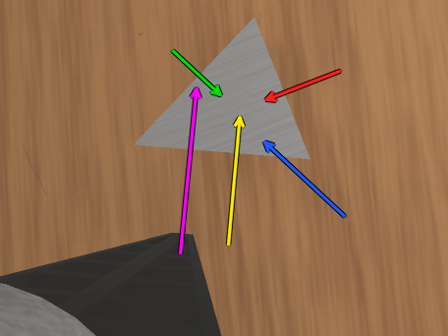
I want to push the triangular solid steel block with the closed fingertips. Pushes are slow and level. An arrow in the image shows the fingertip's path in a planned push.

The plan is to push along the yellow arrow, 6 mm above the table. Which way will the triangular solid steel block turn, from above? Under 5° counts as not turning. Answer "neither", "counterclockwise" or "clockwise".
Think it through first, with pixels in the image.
The push goes from [228, 244] to [239, 117].
In the image, it goes mostly up.
The center of mass is at [238, 109].
The push's line passes through the center of mass.
Pushing up, through the center of mass, slides it with almost no turn.
Answer: neither
